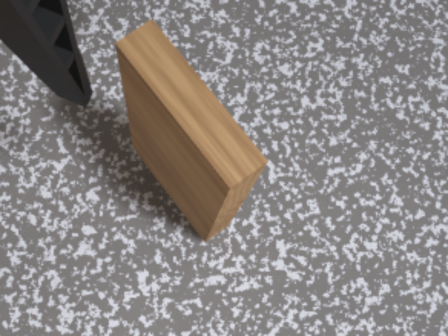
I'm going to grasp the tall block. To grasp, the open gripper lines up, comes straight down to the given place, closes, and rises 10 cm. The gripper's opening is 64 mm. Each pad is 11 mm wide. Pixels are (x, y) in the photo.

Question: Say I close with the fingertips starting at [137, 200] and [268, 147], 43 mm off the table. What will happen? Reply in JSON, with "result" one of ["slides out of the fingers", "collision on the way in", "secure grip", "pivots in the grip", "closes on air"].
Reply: {"result": "secure grip"}
